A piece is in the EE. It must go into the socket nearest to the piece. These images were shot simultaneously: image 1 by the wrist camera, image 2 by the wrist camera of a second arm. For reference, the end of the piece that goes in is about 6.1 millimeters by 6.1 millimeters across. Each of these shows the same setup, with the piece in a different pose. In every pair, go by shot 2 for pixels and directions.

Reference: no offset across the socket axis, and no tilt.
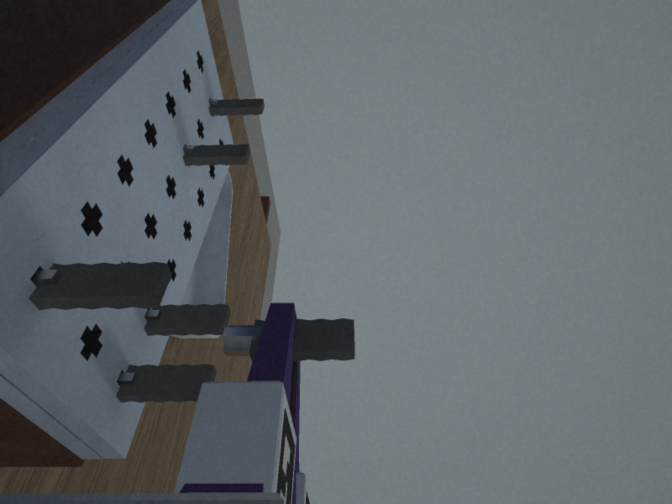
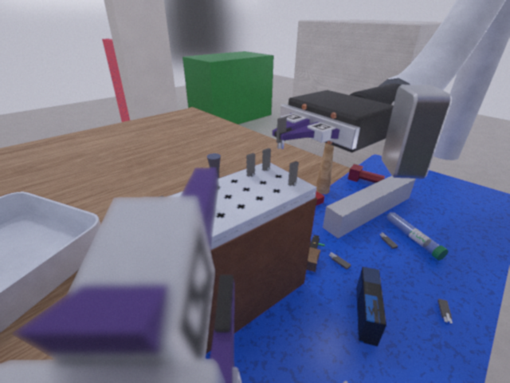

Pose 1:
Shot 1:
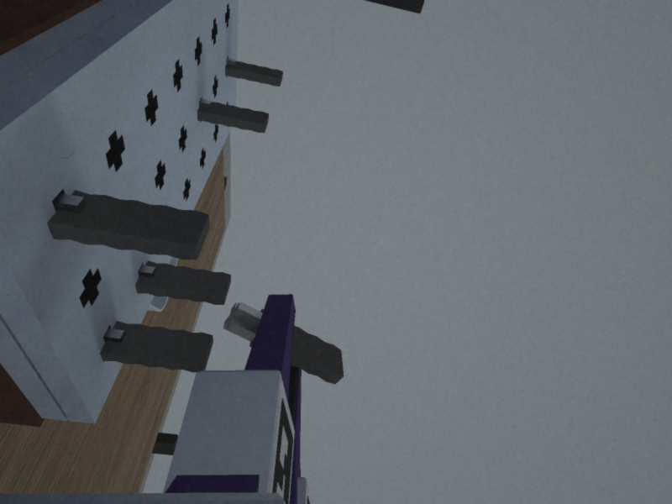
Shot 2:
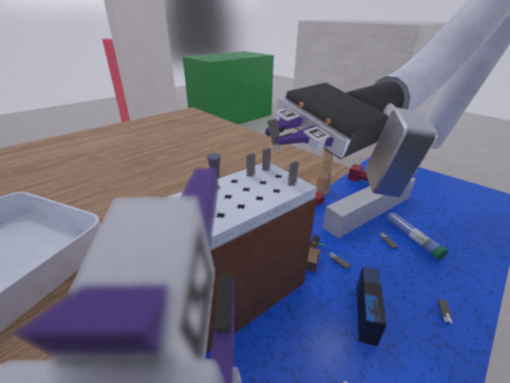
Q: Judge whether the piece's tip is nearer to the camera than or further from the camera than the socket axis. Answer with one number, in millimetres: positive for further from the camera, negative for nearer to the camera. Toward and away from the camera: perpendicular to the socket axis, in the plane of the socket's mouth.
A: 1.6

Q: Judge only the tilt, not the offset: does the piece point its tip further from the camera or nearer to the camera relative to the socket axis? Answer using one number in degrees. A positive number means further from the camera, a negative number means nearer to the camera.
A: -21

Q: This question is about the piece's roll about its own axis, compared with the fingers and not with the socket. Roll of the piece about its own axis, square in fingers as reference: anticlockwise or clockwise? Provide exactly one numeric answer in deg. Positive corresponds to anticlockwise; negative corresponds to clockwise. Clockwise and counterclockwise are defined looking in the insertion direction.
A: -15

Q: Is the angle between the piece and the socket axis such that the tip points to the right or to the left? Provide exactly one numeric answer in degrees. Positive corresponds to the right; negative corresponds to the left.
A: 15

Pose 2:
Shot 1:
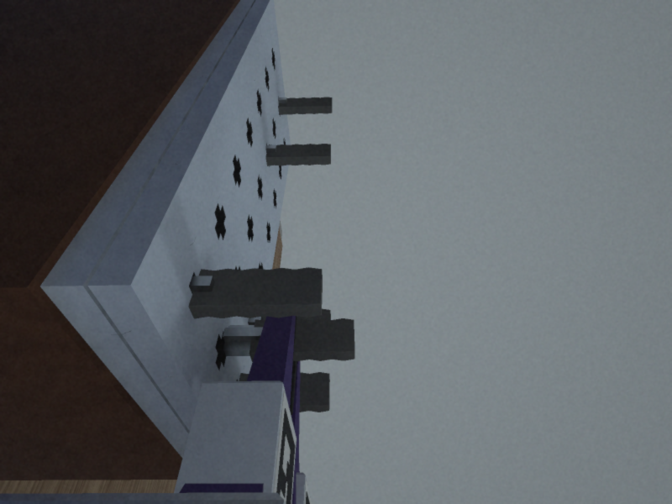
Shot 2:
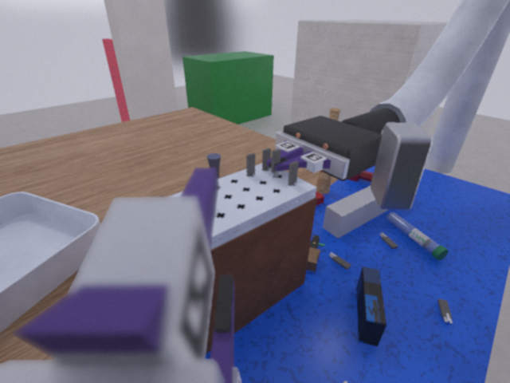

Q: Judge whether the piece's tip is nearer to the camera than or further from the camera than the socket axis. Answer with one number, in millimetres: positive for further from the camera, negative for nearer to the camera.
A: -1.3

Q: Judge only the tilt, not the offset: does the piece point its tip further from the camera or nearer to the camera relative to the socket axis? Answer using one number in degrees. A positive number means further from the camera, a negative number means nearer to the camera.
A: 0

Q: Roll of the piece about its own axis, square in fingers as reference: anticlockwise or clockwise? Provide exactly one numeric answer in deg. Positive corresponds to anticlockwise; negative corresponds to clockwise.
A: 0

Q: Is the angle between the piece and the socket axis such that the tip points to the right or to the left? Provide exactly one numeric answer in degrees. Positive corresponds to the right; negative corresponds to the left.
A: 0

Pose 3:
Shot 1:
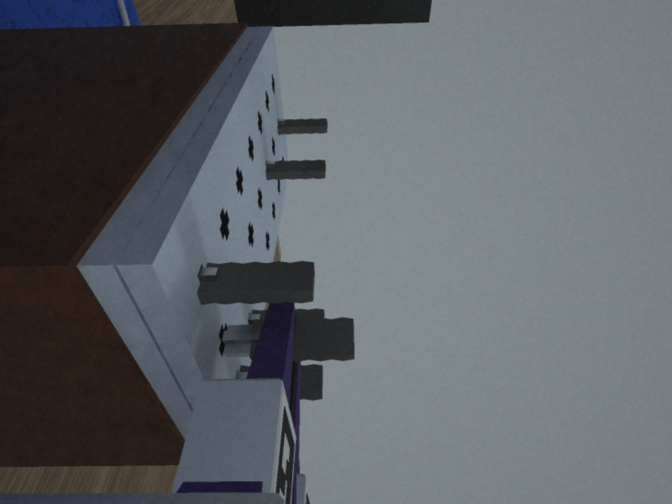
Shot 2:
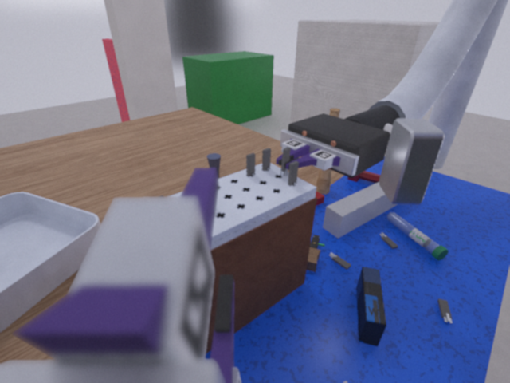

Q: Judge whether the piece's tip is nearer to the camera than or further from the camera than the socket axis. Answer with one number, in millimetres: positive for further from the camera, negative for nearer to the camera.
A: -0.4

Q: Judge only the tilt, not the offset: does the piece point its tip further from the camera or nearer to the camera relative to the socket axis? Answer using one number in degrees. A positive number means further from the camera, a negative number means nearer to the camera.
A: 0

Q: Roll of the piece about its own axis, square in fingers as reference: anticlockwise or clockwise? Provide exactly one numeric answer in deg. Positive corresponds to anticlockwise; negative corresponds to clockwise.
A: 13

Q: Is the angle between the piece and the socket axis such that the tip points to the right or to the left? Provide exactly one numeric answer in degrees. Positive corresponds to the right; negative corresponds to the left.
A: -2

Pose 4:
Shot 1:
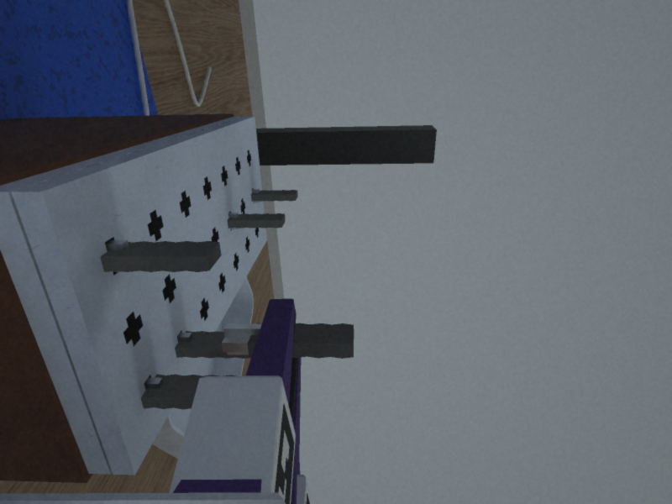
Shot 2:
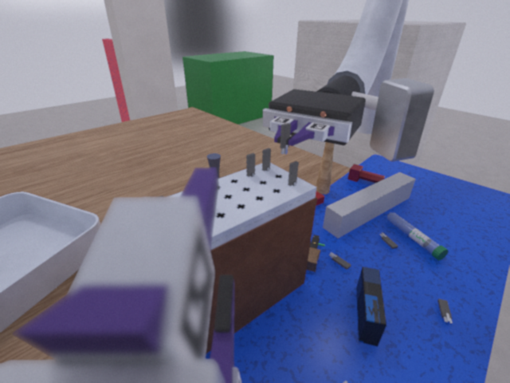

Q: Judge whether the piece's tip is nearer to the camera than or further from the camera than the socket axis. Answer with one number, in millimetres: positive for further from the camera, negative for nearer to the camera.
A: 2.6

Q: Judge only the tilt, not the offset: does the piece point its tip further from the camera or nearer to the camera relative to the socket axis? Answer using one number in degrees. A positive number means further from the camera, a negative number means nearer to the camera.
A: 0

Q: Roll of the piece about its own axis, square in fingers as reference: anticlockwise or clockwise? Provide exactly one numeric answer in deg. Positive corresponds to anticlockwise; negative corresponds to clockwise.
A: -25

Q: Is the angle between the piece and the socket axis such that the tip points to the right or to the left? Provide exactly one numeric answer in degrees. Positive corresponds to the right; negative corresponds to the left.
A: 0
